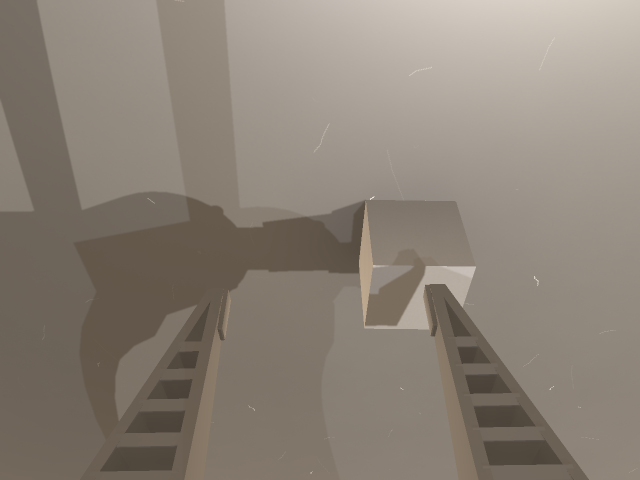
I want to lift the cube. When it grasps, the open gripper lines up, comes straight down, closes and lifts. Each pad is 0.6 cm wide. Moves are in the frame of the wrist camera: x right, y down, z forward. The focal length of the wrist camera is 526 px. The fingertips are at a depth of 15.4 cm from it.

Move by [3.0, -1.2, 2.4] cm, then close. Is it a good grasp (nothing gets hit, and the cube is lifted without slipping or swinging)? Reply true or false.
true
